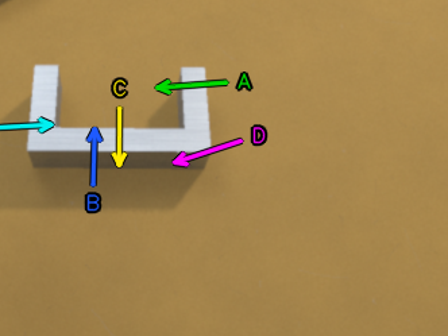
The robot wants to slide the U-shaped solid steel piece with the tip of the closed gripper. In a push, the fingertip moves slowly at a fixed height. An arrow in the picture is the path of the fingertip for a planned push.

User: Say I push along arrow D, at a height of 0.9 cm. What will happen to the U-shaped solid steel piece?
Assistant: It slides, and turns clockwise by about 10° (seen from above).
